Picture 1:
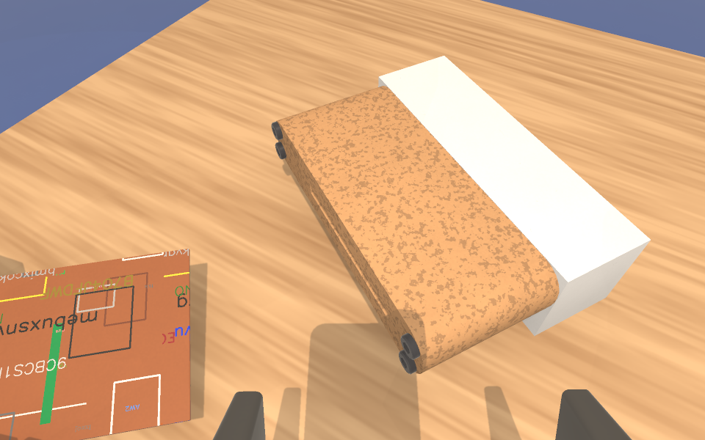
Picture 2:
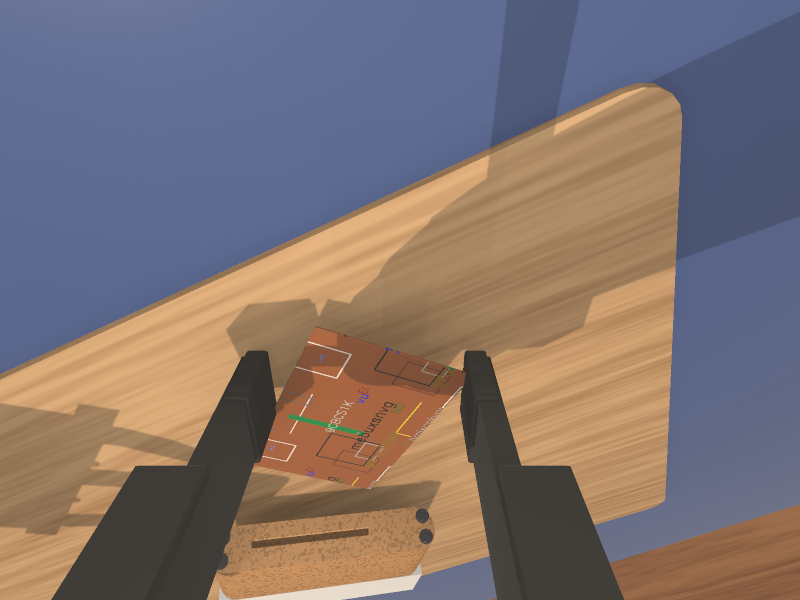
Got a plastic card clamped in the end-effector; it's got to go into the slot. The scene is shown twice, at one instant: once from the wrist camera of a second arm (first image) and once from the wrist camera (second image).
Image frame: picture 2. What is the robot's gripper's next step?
Swing the plastic card's rear end 17° to the left, pivoting on its tip. Roll it 9° anticlockwise, as seen from its rear end. Move the plastic card 1.4 mm to the right and 6.4 mm nearer to the camera. Then slide it straight in.
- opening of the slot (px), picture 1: (345, 246)
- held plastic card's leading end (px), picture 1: (190, 326)
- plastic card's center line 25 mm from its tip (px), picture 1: (105, 340)
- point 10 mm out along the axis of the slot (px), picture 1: (317, 258)
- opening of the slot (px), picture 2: (311, 537)
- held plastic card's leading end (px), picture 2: (311, 476)
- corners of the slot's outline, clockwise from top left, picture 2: (252, 541), (368, 527), (368, 534), (251, 547)
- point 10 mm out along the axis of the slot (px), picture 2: (312, 530)
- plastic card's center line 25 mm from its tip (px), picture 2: (331, 447)
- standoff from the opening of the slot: 53.7 mm
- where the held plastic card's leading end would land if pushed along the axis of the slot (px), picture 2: (309, 523)
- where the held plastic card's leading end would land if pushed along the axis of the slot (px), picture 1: (347, 259)
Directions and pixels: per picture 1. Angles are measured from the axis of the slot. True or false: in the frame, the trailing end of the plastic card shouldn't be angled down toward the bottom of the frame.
False
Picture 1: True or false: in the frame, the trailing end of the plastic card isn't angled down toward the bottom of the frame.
True
